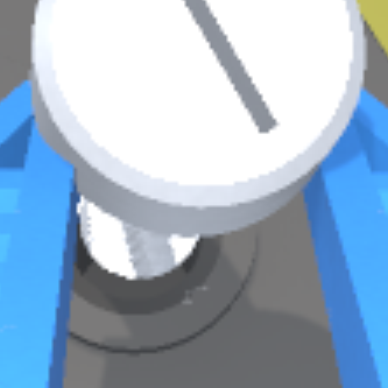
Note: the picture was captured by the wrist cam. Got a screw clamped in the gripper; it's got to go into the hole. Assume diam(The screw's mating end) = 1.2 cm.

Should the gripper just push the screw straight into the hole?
No. Swing the screw's back end 4.2 deg left and 2.8 deg toward the top of the picture, pivoting on its lower end. Then guide it straight in.
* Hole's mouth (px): (134, 227)
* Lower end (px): (138, 220)
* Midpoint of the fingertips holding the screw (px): (190, 115)
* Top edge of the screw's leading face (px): (139, 163)
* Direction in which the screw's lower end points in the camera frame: [-0.09, 0.34, 0.94]
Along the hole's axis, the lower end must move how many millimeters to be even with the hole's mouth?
Hard to tell when looking along the axis: roughly 0 to 15 mm. A side view would settle it.
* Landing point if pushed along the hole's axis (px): (138, 228)
